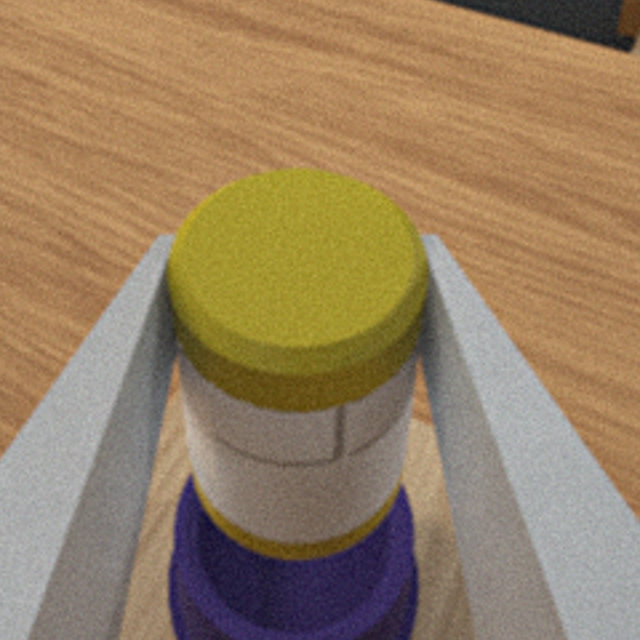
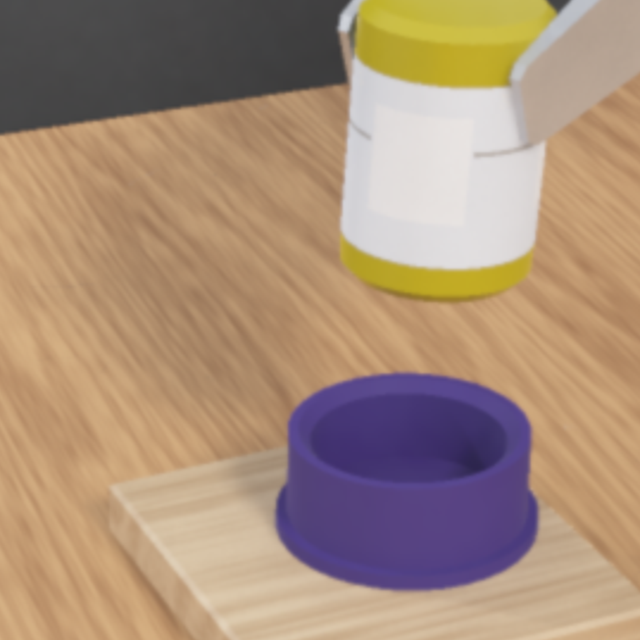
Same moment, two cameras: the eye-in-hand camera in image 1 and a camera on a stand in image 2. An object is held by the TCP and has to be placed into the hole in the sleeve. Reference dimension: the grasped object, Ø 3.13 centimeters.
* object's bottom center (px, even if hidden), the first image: (297, 454)
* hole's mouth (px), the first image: (294, 520)
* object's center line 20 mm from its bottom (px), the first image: (297, 374)
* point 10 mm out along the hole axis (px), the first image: (294, 485)
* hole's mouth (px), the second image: (409, 428)
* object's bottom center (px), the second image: (433, 270)
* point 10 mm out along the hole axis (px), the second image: (410, 375)
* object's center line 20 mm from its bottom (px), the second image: (444, 154)
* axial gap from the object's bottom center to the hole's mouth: 27.0 mm
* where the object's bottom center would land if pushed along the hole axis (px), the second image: (428, 415)
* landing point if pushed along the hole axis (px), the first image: (296, 555)

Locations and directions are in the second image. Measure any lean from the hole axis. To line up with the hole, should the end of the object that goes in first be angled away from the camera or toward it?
away

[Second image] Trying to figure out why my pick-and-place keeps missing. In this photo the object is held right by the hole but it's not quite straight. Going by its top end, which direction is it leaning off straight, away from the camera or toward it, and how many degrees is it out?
Away from the camera, 3°

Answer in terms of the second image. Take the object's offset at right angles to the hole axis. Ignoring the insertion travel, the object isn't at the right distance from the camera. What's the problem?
It's too far from the camera.

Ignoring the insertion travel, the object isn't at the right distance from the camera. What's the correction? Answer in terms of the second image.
Bring it closer to the camera.

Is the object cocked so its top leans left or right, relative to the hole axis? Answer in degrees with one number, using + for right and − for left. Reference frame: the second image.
3

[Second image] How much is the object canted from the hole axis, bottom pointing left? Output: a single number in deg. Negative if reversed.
3

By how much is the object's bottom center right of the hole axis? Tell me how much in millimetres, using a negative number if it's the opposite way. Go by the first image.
0.4
